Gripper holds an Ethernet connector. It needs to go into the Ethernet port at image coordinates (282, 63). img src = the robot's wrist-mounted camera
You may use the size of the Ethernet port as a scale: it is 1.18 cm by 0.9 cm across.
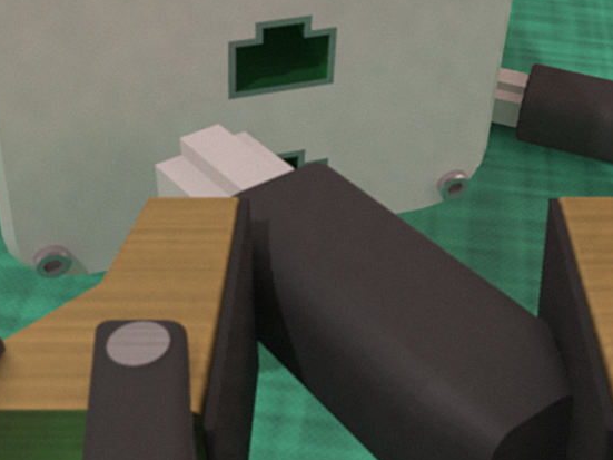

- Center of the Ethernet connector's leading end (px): (201, 171)
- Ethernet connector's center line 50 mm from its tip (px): (506, 430)
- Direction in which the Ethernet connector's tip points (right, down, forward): [-0.61, -0.36, 0.71]

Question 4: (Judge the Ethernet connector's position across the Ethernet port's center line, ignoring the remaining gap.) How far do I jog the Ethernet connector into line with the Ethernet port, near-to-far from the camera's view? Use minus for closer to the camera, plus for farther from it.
-1.7 mm

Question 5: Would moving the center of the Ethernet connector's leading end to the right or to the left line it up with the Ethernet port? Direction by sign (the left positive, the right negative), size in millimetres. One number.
-13.7

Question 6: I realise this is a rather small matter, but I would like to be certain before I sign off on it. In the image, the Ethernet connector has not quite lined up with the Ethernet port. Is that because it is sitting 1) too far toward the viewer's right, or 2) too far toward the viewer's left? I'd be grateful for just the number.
2

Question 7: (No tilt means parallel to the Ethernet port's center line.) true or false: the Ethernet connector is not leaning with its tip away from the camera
false

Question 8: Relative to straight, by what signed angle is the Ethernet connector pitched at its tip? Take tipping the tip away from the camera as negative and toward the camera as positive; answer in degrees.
-3.7°

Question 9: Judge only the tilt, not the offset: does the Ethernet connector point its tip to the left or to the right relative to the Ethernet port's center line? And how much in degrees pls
Left, 19.6°

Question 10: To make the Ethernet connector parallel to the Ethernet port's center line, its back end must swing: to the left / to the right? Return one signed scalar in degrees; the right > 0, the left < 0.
-19.6
